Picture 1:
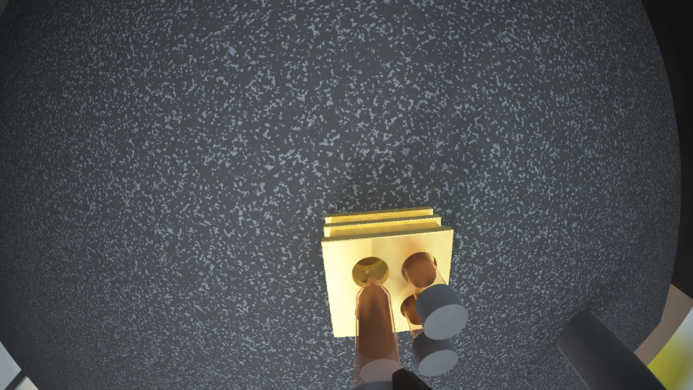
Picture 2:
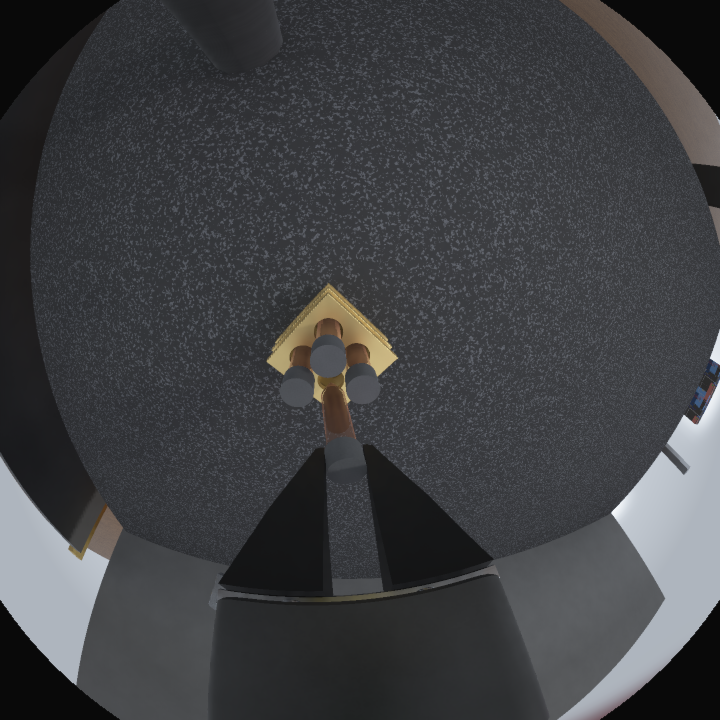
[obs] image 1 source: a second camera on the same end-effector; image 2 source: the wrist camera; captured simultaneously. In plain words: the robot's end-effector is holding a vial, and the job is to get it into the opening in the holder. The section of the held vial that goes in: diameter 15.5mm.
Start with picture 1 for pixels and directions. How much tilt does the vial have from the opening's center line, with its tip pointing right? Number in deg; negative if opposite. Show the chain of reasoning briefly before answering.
Tip at (371, 280)
50 mm back along its center line: (377, 363)
If it were straight, that would be at (386, 358)
The difference has a component of 9.5 px left
At about 2.96 px/mm, that's 9.5 / 2.96 = 3.2 mm
Its tail end leans asin(3.2 / 50) = 4° that way, so its tip points right
Answer: 4
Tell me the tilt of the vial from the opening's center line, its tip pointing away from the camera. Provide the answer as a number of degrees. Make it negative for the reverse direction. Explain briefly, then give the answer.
Tip at (371, 280)
50 mm back along its center line: (377, 363)
If it were straight, that would be at (386, 358)
The difference has a component of 4.4 px away from the camera
At about 1.77 px/mm, that's 4.4 / 1.77 = 2.5 mm
Its tail end leans asin(2.5 / 50) = 3° that way, so its tip points towards the camera
Answer: -3
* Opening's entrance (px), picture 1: (370, 273)
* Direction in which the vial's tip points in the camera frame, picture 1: [0.04, -0.35, 0.94]
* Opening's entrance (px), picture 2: (330, 380)
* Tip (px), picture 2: (330, 384)
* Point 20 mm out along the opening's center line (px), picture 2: (331, 395)
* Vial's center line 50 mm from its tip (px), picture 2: (339, 433)
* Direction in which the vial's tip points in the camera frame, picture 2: [-0.18, -0.43, 0.88]
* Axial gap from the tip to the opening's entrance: 6.4 mm
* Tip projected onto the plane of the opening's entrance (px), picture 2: (330, 380)
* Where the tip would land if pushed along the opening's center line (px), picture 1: (370, 273)
